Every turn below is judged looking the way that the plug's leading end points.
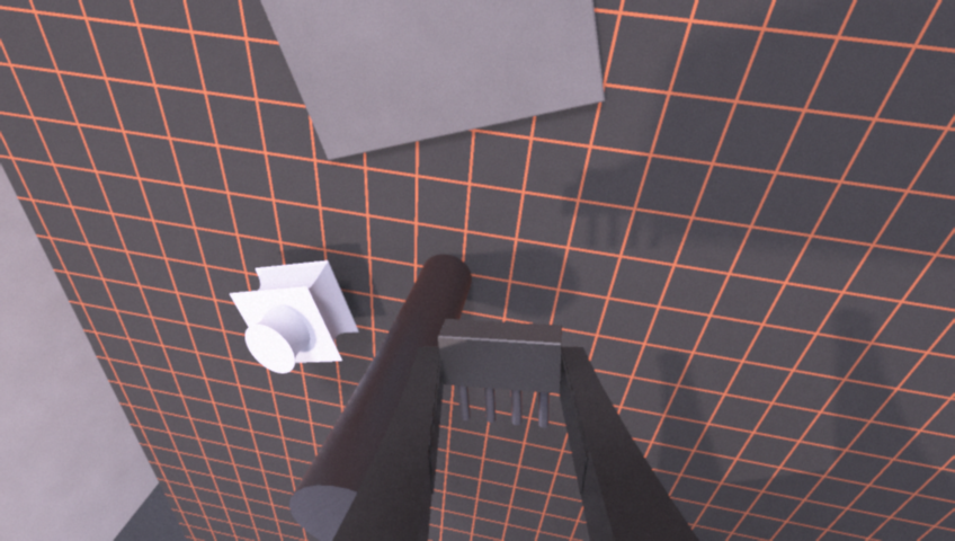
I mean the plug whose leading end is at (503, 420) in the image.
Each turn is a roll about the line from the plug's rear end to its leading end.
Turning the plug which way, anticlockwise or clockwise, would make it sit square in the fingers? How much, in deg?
Anticlockwise, 10°
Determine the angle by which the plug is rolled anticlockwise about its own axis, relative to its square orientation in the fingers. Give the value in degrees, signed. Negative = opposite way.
-10
